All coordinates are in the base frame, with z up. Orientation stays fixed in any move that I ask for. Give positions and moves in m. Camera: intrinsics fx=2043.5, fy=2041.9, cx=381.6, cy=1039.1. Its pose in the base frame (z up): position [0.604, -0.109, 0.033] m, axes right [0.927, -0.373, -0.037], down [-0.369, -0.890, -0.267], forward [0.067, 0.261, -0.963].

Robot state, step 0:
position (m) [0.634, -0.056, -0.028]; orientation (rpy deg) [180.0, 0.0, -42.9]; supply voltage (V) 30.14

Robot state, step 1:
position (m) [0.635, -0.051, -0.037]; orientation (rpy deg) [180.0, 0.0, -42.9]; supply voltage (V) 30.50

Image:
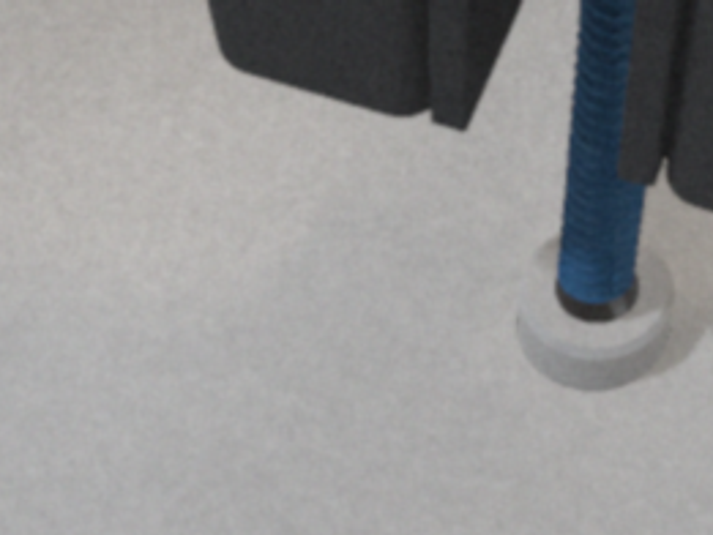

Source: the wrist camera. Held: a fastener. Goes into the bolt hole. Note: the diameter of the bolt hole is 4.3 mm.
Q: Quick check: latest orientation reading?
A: [180.0, 0.0, -42.9]

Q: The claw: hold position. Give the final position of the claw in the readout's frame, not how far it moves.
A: [0.635, -0.051, -0.037]

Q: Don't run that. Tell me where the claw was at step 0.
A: [0.634, -0.056, -0.028]

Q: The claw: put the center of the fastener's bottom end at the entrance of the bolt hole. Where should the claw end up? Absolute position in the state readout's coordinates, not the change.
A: [0.635, -0.051, -0.039]
